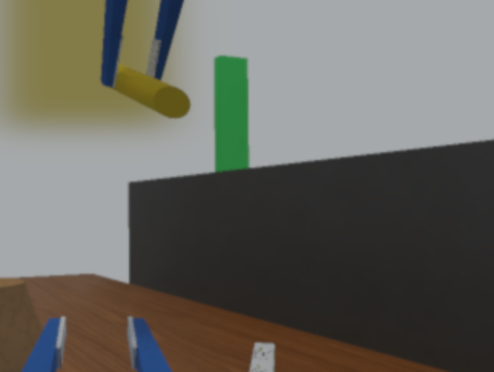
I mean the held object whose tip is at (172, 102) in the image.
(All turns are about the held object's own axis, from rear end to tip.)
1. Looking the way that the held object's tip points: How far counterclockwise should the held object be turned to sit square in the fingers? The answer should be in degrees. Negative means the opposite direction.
-16
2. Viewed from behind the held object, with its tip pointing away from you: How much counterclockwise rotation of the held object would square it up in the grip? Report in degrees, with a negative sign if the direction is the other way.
-16
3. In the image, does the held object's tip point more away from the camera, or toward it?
toward
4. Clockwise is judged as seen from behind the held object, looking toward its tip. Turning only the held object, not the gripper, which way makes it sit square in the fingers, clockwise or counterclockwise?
clockwise
